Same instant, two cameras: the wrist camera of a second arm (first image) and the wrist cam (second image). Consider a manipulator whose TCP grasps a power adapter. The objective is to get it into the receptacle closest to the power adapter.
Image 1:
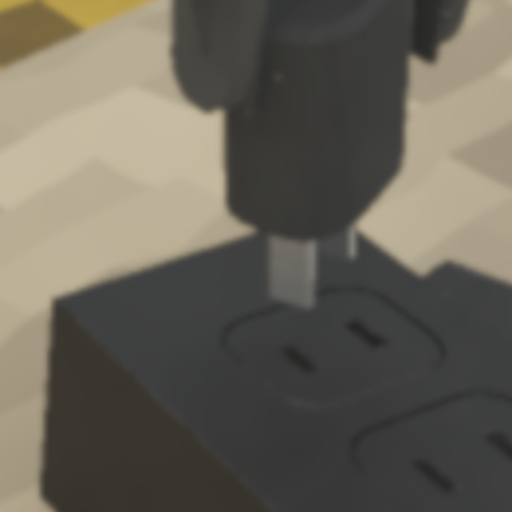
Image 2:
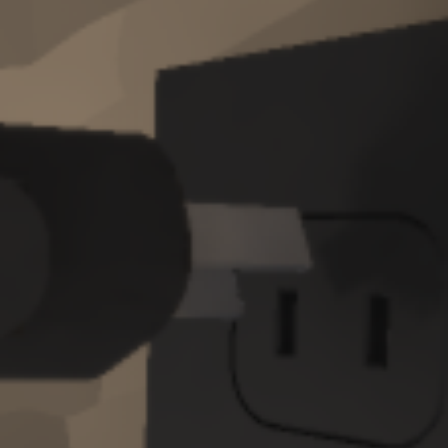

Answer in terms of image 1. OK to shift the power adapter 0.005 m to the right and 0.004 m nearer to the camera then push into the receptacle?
No. Swing the power adapter's rear end 7° to the right and 6° further from the camera, pivoting on its tip. Turn it 25° clockwise, as seen from its rear end. Then make that move, and guide it straight in.
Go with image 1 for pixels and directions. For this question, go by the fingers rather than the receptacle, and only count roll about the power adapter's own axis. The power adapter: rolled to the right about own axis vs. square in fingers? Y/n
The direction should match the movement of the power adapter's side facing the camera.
yes
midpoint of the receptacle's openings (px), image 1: (332, 344)
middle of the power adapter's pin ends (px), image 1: (312, 277)
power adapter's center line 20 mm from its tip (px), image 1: (314, 169)
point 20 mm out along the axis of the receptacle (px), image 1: (353, 233)
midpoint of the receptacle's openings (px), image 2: (329, 326)
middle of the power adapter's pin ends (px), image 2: (268, 265)
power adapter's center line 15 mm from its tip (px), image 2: (141, 261)
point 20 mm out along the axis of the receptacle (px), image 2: (184, 326)
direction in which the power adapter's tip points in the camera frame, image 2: [0.94, 0.04, 0.33]
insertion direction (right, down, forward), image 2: [0.88, 0.03, 0.48]
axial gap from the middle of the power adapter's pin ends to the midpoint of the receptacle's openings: 0.009 m
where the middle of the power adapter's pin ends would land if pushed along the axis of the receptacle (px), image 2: (327, 267)
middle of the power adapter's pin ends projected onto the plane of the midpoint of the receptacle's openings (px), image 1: (304, 323)
